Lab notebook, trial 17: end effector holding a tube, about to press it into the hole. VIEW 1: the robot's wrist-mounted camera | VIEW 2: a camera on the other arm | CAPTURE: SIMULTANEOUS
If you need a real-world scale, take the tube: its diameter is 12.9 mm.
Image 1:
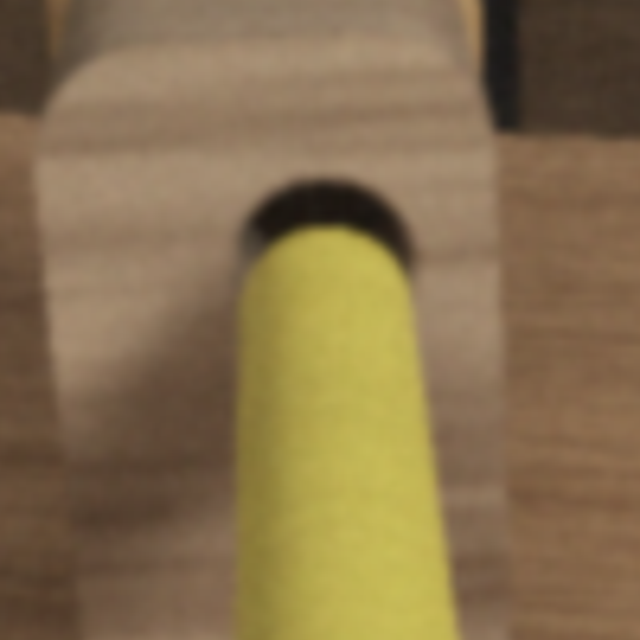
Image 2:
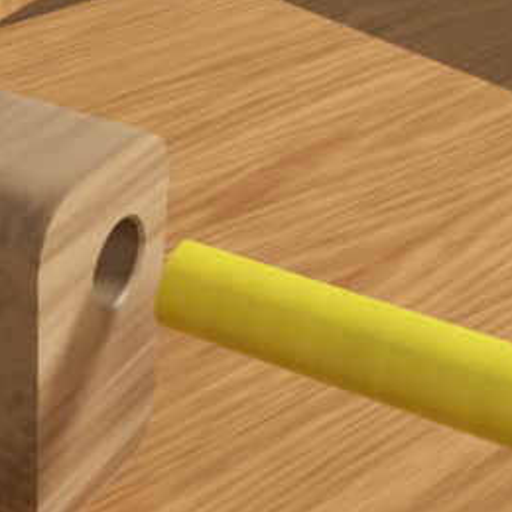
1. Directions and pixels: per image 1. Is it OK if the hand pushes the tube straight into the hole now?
Yes. It's lined up and straight, so guide it straight in.
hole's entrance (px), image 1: [322, 267]
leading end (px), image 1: [325, 310]
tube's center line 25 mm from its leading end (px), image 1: [333, 443]
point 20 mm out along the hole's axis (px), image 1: [328, 362]
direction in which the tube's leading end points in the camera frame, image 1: [-0.06, -0.40, 0.91]
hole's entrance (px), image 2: [119, 264]
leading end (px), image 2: [176, 283]
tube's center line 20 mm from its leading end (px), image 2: [305, 326]
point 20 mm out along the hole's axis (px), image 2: [242, 305]
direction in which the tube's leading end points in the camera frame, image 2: [-0.84, -0.32, 0.44]
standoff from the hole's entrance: 9.5 mm
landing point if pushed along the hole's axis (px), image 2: [119, 264]
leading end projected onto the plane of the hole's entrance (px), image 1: [322, 267]
